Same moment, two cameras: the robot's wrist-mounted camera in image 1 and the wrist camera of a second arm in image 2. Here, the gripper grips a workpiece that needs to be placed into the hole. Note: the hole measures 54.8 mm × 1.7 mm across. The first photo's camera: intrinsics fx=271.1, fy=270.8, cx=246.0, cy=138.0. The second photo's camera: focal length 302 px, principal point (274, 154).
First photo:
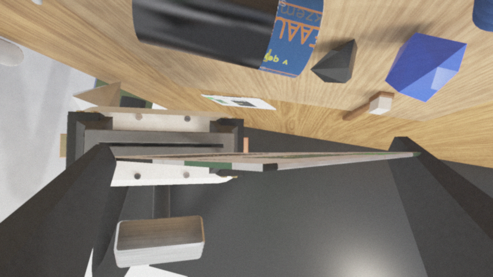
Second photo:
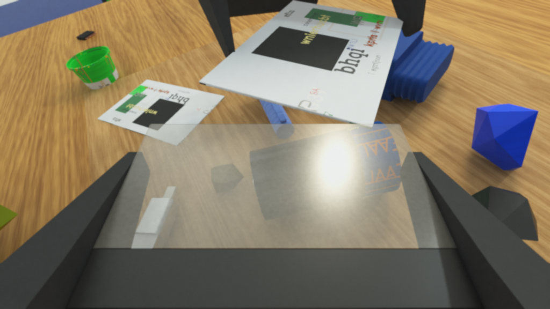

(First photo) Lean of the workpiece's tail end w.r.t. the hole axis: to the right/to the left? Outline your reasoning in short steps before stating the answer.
Tip at (168, 155)
50 mm back along its center line: (243, 156)
If it were straight, that would be at (174, 161)
The difference has a component of 72.0 px to the right
At about 3.75 px/mm, that's 72.0 / 3.75 = 19.2 mm
Its tail end leans asin(19.2 / 50) = 23° that way, so its tip points to the left
Final answer: right

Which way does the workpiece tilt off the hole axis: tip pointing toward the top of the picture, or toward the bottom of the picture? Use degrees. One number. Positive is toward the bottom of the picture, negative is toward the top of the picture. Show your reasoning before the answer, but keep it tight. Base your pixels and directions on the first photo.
Tip at (168, 155)
50 mm back along its center line: (243, 156)
If it were straight, that would be at (174, 161)
The difference has a component of 3.1 px toward the top of the picture
At about 3.78 px/mm, that's 3.1 / 3.78 = 0.8 mm
Its tail end leans asin(0.8 / 50) = 1° that way, so its tip points toward the bottom of the picture
Final answer: 1

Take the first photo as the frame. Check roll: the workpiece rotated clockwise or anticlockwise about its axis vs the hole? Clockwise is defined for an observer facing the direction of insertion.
anticlockwise

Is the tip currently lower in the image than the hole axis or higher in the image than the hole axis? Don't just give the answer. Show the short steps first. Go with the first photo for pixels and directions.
Tip at (168, 155), hole at (165, 144)
Gap along the axis ≈ 10.9 mm
Pushed straight in, it lands at (167, 154)
Its miss has a component of 10.1 px toward the bottom of the picture
Scale that way ≈ 2.17 px/mm
Offset = 10.1 / 2.17 = 4.7 mm
Final answer: lower

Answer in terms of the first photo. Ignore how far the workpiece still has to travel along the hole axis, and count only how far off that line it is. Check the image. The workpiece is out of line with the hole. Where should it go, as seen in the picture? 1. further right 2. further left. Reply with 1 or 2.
2

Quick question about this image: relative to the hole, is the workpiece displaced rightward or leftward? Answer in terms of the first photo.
It's displaced rightward.
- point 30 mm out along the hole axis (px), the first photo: (166, 144)
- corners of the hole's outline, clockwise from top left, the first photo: (100, 142), (222, 143), (222, 147), (100, 146)
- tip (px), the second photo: (278, 103)
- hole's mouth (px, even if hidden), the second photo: (275, 140)
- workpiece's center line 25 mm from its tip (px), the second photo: (305, 65)
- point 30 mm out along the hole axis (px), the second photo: (275, 82)
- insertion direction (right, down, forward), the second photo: [0.00, 0.71, -0.71]
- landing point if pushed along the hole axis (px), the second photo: (279, 127)
